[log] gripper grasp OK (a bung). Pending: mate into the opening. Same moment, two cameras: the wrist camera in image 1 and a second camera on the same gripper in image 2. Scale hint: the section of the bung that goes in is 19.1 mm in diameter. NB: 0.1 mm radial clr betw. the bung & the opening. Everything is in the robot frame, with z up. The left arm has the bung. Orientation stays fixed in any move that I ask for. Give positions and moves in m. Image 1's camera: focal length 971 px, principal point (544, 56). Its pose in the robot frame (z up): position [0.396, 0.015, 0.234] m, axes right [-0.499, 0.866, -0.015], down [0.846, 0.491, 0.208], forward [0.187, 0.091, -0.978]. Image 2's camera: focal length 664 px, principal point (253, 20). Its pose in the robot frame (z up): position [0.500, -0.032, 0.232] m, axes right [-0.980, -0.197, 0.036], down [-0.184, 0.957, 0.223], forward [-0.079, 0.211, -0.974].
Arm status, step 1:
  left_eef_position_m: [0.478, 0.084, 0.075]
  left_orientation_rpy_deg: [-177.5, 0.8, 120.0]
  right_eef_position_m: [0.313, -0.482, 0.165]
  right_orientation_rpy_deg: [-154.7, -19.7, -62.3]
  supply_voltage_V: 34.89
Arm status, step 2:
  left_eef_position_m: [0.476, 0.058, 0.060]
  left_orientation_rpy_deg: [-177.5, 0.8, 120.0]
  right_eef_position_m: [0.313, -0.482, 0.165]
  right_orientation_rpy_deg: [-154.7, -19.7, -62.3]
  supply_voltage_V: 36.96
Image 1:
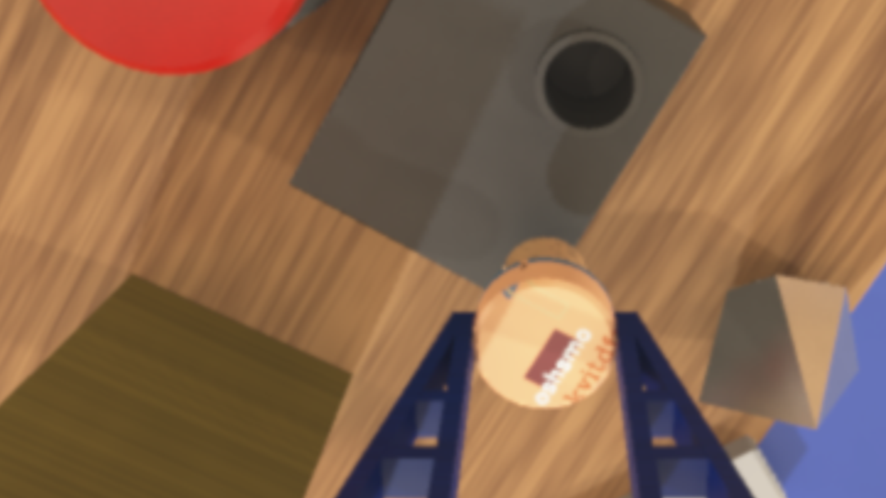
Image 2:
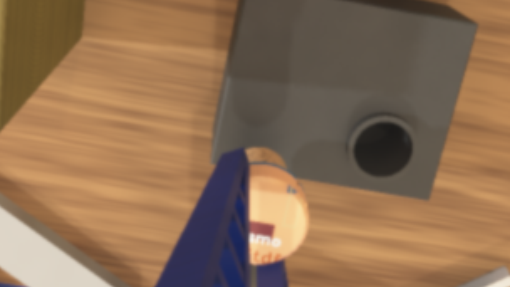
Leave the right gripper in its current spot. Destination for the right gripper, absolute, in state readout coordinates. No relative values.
[0.313, -0.482, 0.165]
